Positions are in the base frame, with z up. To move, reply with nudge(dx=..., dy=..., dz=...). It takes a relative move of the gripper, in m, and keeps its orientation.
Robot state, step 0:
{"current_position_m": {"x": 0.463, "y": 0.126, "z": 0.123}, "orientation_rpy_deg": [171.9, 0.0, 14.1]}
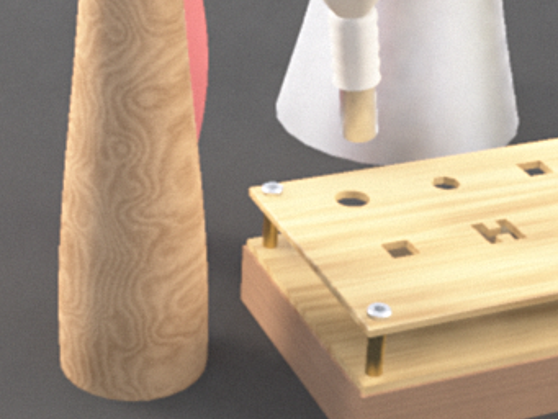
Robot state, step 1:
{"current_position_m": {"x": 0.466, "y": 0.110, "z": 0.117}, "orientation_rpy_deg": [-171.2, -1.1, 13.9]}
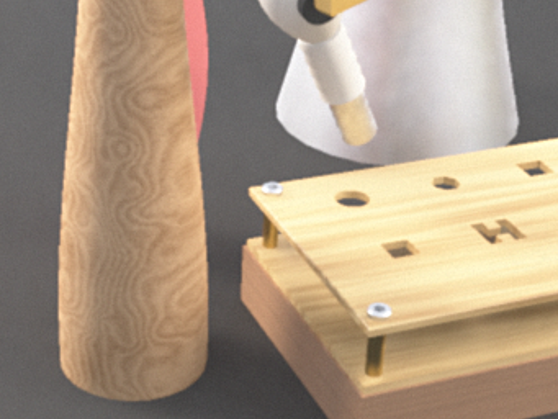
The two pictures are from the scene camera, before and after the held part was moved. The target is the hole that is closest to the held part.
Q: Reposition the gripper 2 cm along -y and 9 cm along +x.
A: nudge(dx=0.090, dy=-0.020, dz=0.000)
